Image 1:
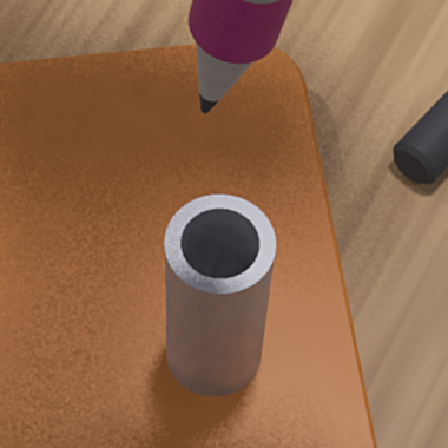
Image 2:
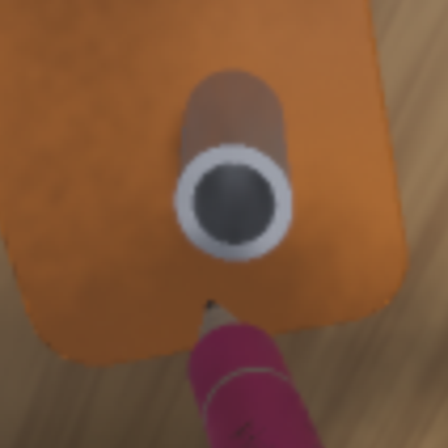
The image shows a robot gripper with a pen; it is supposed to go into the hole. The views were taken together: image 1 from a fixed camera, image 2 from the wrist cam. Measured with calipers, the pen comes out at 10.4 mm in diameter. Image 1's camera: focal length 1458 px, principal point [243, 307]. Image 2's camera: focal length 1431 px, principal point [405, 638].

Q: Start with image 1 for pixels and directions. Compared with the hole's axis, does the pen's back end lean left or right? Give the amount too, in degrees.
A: right, 9°
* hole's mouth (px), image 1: [220, 243]
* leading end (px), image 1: [204, 110]
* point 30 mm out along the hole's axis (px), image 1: [226, 135]
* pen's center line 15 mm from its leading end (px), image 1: [228, 41]
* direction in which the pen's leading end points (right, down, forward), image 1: [-0.20, 0.40, 0.89]
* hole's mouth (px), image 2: [234, 204]
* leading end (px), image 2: [210, 304]
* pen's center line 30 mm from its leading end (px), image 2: [253, 415]
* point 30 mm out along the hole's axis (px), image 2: [234, 284]
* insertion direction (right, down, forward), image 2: [-0.10, -0.58, 0.81]
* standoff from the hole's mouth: 35.9 mm
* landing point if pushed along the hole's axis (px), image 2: [213, 205]
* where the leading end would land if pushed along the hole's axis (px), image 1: [200, 243]
